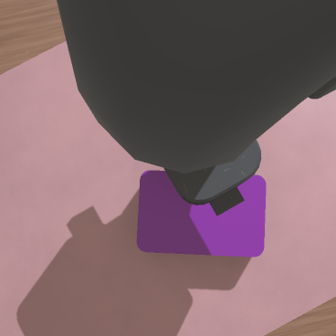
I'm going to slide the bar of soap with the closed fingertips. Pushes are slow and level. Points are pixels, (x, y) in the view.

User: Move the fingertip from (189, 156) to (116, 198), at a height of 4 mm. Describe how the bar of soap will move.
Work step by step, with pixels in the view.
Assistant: In the view, it goes mostly left.
The center of mass is at (201, 213).
The push's line passes above the center of mass.
Pushing left, above the center of mass, turns it counterclockwise.
Answer: It slides, and turns counterclockwise by about 15° (seen from above).
